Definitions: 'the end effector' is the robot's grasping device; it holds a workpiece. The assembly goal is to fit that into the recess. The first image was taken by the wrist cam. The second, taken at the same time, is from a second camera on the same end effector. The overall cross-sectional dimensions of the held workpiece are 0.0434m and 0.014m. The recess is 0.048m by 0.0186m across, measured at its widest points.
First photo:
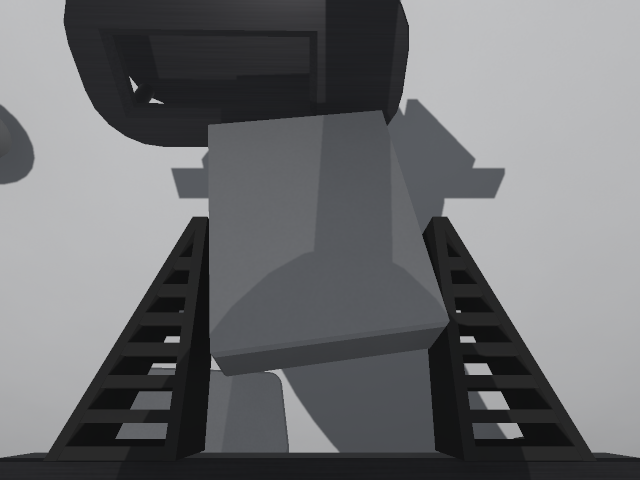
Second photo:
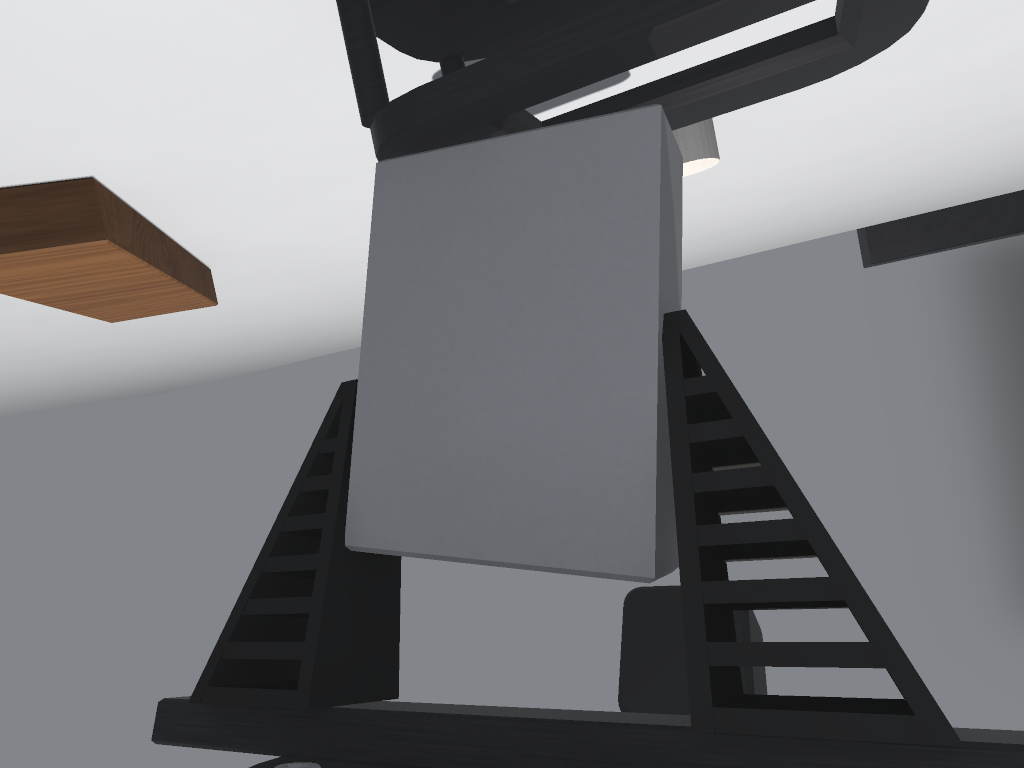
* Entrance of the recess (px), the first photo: (215, 77)
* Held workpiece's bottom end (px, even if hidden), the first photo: (296, 136)
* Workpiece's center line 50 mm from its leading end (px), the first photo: (325, 312)
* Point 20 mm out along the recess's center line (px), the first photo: (199, 112)
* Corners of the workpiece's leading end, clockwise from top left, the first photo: (211, 124), (377, 110), (371, 146), (220, 160)
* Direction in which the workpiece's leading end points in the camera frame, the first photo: [-0.14, -0.84, 0.53]
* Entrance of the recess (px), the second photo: (670, 85)
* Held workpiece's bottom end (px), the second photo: (524, 155)
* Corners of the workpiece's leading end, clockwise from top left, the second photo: (383, 160), (656, 103), (676, 151), (427, 194)
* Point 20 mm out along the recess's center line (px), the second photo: (695, 215)
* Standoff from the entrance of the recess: 6.9 mm
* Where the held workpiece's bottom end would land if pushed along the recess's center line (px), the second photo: (515, 109)
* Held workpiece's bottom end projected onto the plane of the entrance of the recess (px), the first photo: (297, 123)
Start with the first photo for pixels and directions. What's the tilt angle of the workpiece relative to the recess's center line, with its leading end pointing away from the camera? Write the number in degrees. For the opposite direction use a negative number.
-12
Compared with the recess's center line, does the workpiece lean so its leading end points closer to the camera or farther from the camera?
Closer
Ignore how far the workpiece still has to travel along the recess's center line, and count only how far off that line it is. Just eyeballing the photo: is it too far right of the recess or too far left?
It's too far right.
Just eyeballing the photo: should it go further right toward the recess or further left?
It should go further left.
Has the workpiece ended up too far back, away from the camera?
Yes
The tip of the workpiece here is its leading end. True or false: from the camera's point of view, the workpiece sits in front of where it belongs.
False
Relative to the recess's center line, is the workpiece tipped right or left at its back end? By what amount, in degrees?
Right, 13°
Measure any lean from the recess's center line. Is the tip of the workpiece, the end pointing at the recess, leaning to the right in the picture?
No
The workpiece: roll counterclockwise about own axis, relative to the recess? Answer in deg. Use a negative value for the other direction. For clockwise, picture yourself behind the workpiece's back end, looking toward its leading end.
1
